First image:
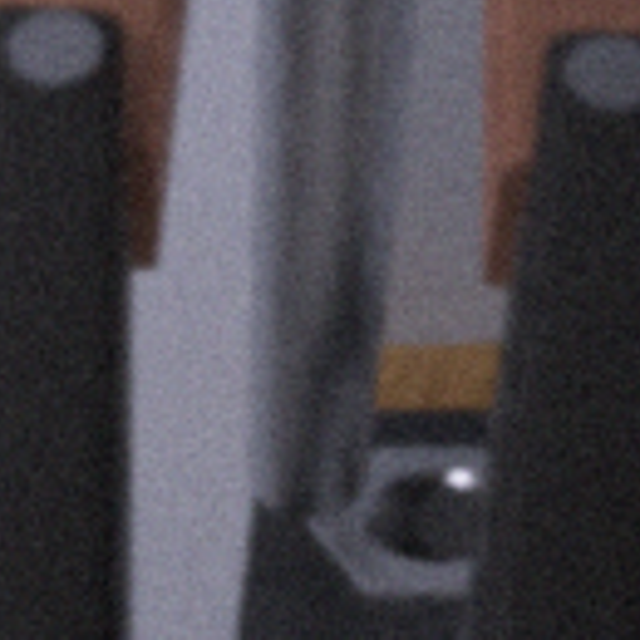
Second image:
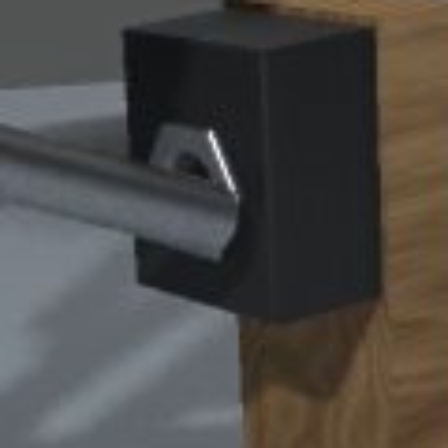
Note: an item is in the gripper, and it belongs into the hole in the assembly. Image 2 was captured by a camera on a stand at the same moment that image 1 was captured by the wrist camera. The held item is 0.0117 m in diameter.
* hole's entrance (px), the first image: (438, 515)
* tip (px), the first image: (307, 467)
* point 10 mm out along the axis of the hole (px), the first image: (440, 436)
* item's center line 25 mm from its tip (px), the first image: (316, 332)
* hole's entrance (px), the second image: (188, 191)
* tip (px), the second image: (214, 218)
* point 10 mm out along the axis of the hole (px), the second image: (141, 203)
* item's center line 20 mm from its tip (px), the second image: (118, 193)
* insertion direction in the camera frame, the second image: [0.82, -0.20, 0.54]
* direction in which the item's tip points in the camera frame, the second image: [0.82, 0.20, 0.54]
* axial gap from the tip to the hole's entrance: 4.8 mm
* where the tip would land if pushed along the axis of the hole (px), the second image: (237, 212)
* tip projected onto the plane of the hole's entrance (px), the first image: (308, 504)
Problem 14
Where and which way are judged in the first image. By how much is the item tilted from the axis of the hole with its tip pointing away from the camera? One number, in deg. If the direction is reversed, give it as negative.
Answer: 23
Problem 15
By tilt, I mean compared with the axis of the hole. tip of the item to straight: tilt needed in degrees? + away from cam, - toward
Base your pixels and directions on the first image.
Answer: -23°
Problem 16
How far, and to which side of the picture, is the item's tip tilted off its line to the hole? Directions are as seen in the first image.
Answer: 3° to the left
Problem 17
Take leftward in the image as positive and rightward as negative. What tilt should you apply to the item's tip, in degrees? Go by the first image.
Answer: -3°
